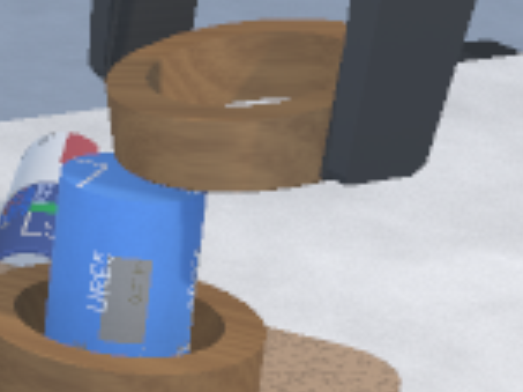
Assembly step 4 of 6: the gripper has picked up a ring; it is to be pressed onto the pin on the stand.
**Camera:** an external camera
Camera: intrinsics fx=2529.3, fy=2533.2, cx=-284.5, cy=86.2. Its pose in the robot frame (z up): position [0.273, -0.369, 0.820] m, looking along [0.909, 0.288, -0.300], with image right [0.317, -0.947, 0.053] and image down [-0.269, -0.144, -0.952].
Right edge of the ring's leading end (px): (410, 125)
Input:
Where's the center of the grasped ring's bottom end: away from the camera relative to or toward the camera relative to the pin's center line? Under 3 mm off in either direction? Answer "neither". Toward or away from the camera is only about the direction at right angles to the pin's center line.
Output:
Away
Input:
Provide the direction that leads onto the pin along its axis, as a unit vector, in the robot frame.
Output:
[0.00, 0.00, -1.00]
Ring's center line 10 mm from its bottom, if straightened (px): (268, 70)
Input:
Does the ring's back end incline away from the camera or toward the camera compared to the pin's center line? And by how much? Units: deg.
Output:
Toward, 4°
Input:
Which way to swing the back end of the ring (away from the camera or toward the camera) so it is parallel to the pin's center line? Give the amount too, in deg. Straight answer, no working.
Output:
Away, 4°
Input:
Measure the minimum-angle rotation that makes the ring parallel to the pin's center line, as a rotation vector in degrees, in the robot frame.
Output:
[11, 5, 0]
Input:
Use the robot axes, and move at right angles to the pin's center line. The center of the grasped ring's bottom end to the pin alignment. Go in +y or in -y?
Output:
+y
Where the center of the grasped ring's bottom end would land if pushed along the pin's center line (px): (256, 167)
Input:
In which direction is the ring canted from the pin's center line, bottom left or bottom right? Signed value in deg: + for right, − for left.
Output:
12
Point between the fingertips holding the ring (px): (248, 124)
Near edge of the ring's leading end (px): (259, 192)
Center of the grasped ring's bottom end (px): (260, 136)
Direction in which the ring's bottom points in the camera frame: [0.16, 0.93, 0.32]
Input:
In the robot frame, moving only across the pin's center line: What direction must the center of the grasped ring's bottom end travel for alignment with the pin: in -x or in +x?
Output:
-x
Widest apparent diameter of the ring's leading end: 297 px
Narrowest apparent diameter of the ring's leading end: 105 px
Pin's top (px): (134, 177)
